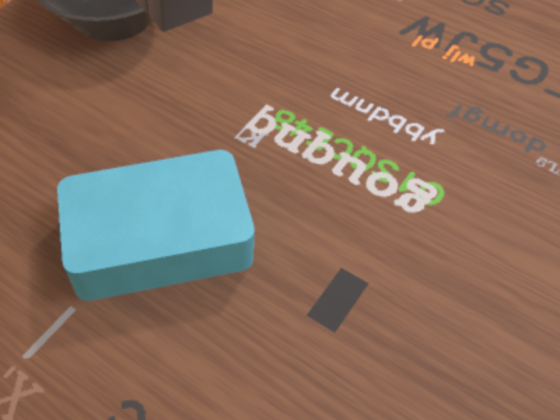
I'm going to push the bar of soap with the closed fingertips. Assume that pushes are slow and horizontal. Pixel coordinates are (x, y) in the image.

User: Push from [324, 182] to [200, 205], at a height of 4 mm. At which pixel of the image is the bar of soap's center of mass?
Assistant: [156, 223]

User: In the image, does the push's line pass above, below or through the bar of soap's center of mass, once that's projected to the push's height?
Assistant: Above it

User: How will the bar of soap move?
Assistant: It slides, and turns counterclockwise by about 15° (seen from above).
